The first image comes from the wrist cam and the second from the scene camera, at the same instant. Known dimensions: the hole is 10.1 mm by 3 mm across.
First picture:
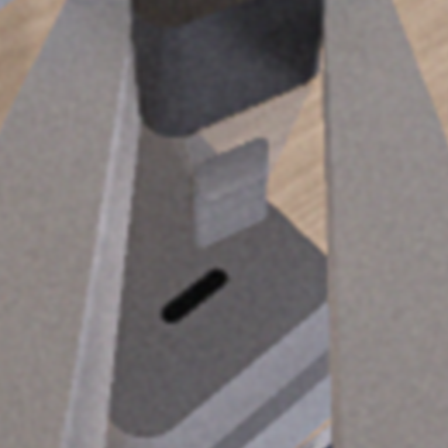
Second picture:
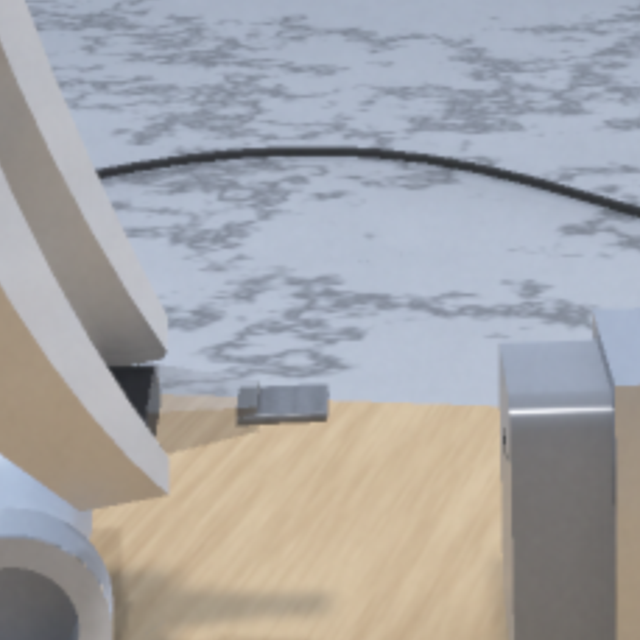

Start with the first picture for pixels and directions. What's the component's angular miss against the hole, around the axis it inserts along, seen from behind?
13 degrees clockwise
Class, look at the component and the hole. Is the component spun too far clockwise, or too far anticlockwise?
clockwise
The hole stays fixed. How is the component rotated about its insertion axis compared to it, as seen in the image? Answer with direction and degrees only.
clockwise 13 degrees
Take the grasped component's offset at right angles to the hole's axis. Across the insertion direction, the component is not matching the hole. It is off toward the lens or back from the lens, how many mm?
Toward the lens, 5.5 mm.
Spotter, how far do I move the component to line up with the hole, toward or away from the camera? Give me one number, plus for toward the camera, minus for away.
-5.5 mm
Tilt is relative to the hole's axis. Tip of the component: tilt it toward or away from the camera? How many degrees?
Away, 2°
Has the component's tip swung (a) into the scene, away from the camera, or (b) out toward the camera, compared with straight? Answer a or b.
b
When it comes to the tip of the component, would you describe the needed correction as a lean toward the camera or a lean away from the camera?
Away
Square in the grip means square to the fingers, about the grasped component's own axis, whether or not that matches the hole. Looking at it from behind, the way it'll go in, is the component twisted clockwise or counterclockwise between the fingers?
counterclockwise
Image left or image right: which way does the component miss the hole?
Image right
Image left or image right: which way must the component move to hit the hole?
Image left
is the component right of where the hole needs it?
yes
